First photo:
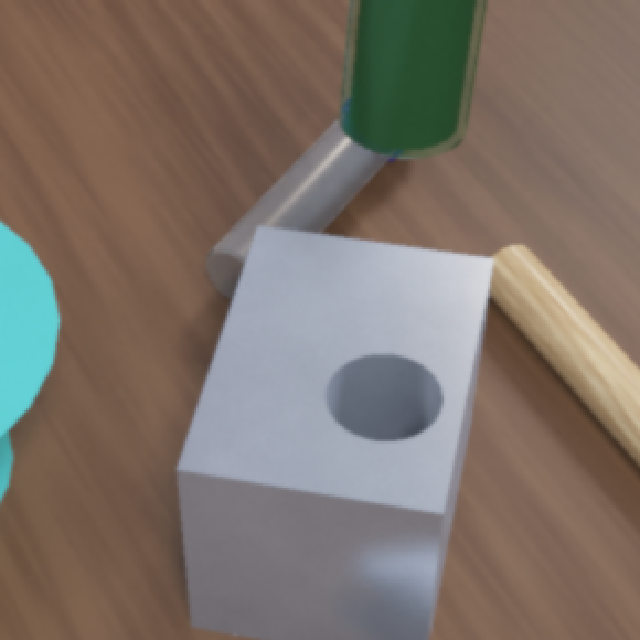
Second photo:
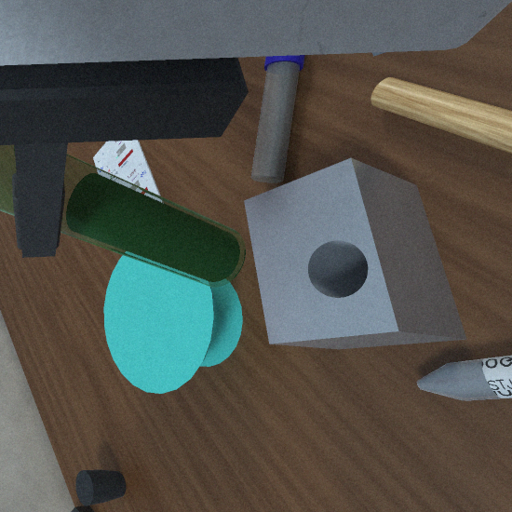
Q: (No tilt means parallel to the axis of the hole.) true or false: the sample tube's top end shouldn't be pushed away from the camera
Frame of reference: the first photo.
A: true

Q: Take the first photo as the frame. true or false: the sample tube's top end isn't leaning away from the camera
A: false

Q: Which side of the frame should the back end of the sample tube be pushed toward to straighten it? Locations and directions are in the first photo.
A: Left

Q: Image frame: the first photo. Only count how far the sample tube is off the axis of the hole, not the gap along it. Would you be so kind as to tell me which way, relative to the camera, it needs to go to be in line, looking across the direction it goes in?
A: Away from the camera
